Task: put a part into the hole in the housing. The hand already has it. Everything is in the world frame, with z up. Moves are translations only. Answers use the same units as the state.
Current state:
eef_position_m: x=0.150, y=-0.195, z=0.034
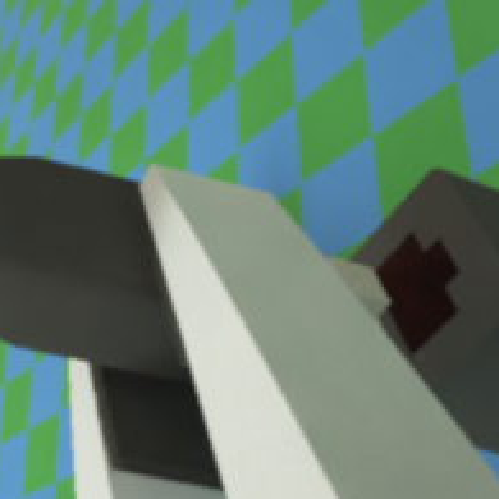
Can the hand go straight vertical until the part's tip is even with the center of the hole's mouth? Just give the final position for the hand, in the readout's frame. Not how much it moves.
x=0.150, y=-0.195, z=0.029

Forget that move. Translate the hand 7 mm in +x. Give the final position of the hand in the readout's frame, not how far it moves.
x=0.157, y=-0.195, z=0.034
